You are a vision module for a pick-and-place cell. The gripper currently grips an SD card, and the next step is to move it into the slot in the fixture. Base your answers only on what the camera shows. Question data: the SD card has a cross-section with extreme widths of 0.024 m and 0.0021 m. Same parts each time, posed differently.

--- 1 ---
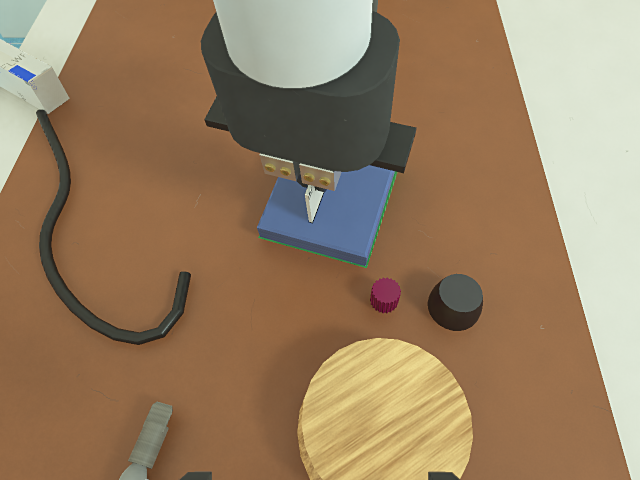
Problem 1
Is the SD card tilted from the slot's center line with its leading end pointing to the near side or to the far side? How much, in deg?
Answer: 0 deg
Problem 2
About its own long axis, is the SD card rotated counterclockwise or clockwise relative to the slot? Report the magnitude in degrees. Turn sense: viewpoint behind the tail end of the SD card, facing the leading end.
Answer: 0 deg
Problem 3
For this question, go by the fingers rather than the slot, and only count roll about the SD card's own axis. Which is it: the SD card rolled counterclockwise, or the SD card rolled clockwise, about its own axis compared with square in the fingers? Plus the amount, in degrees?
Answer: 0 deg
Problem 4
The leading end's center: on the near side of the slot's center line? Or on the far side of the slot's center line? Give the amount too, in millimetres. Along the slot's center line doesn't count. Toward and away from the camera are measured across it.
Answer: 0.0 mm
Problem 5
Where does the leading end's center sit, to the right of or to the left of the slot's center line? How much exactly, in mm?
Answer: 0.0 mm
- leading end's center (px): [316, 205]
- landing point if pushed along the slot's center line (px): [316, 205]

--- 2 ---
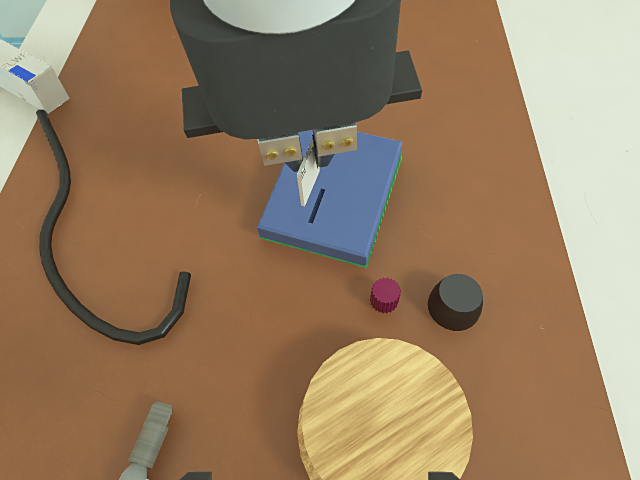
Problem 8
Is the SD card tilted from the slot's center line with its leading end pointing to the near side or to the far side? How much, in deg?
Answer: 1 deg to the far side
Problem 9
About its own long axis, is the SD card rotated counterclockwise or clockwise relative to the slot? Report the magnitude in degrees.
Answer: 2 deg clockwise
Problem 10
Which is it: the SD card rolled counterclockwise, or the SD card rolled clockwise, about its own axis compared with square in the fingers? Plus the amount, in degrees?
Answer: 29 deg clockwise
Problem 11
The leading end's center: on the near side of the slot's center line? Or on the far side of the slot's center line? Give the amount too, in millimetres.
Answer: 4.5 mm to the near side
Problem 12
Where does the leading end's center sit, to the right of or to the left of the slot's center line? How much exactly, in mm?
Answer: 2.5 mm left
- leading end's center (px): [310, 188]
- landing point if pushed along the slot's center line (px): [313, 212]

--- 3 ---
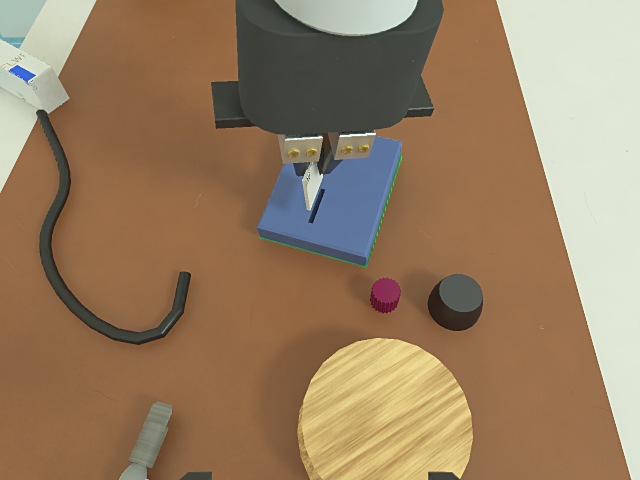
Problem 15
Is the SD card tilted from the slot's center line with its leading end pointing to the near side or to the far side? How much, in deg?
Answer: 0 deg
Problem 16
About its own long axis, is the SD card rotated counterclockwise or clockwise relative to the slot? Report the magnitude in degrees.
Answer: 0 deg
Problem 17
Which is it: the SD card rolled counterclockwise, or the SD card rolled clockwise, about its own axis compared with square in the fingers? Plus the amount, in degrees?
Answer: 28 deg clockwise
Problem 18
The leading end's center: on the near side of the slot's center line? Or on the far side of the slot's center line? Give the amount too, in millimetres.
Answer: 0.3 mm to the near side
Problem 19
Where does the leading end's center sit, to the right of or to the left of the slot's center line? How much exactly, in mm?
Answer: 0.1 mm left
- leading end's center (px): [315, 193]
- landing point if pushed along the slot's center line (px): [316, 206]

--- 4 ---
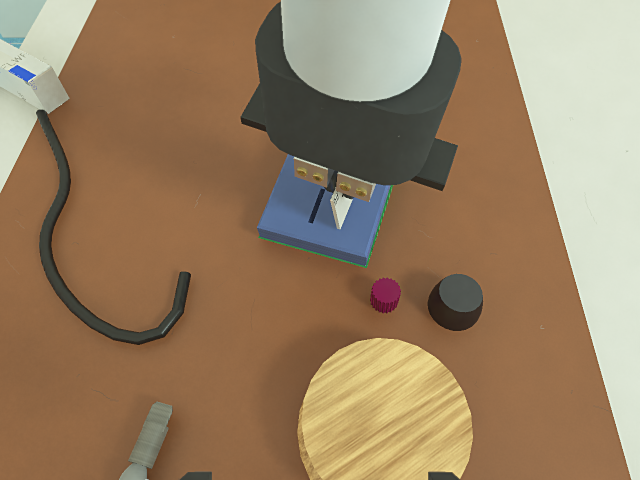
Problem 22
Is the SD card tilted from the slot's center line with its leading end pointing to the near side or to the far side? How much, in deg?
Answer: 2 deg to the near side
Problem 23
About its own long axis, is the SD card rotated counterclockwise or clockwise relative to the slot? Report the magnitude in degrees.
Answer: 3 deg clockwise
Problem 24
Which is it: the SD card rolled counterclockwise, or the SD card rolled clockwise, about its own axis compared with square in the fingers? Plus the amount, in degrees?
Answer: 0 deg
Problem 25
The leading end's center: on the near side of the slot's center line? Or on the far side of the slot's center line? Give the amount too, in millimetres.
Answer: 7.4 mm to the near side
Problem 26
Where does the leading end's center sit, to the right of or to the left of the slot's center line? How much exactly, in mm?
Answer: 17.1 mm right
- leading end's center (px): [345, 212]
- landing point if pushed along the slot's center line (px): [345, 214]

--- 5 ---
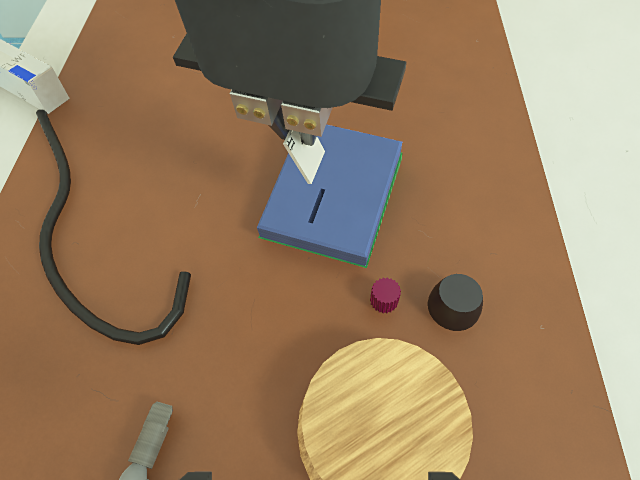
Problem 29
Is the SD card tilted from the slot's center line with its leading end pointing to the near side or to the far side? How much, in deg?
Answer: 13 deg to the near side
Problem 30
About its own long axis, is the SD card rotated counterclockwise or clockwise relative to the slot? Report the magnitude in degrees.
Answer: 1 deg counterclockwise
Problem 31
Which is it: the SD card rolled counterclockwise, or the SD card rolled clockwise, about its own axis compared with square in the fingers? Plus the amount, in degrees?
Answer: 1 deg clockwise
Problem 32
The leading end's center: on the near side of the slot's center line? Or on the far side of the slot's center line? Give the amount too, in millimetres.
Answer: 6.2 mm to the far side
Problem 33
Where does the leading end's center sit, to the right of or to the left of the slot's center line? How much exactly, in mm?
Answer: 2.5 mm right
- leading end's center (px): [316, 167]
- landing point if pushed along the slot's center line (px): [319, 196]

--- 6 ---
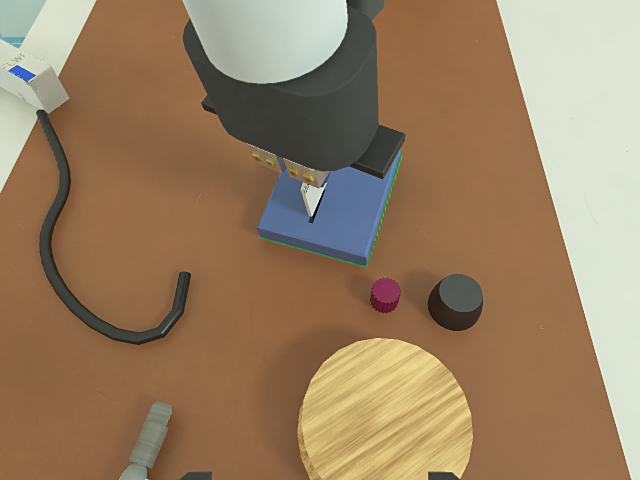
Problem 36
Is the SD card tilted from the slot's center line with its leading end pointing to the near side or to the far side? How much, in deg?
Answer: 0 deg
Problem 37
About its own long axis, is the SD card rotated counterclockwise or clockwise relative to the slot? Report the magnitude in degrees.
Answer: 3 deg clockwise
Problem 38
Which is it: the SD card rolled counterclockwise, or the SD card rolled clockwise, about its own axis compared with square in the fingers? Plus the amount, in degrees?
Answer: 7 deg counterclockwise
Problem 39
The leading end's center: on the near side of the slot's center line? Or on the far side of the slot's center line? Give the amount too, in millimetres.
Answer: 2.2 mm to the far side
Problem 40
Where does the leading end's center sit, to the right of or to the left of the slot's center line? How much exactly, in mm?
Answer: 1.0 mm right
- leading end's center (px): [317, 199]
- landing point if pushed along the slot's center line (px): [318, 202]

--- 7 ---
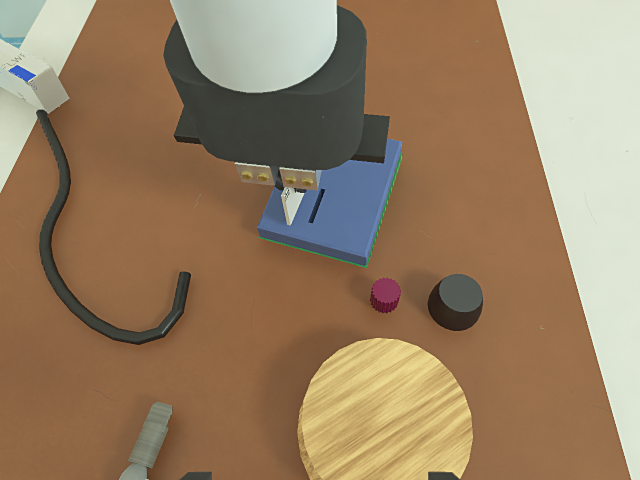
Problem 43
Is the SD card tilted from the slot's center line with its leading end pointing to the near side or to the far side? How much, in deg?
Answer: 2 deg to the near side
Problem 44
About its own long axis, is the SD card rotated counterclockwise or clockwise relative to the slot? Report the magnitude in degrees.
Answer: 1 deg clockwise
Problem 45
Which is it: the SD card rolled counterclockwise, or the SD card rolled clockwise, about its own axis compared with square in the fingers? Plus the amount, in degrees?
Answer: 10 deg clockwise
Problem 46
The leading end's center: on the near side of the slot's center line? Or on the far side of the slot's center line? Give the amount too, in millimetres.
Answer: 1.9 mm to the near side
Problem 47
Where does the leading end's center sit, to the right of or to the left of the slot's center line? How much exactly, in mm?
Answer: 12.9 mm left
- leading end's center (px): [295, 208]
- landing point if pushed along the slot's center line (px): [296, 211]

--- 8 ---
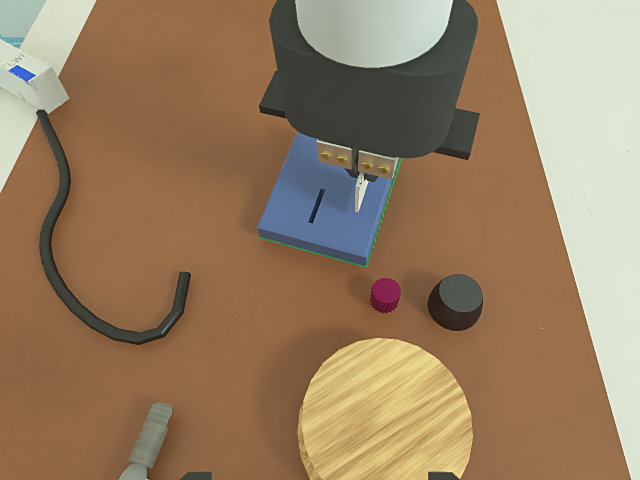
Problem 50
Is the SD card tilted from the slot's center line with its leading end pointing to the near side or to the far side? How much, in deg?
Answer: 3 deg to the far side
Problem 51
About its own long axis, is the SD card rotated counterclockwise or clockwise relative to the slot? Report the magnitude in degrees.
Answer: 0 deg
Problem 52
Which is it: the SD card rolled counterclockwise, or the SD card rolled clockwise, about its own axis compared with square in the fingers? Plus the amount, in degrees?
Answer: 0 deg
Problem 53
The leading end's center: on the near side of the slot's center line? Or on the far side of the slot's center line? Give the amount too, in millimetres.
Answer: 2.0 mm to the far side
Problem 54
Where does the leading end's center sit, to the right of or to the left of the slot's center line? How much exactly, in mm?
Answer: 27.6 mm right
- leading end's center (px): [362, 195]
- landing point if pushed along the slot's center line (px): [361, 201]
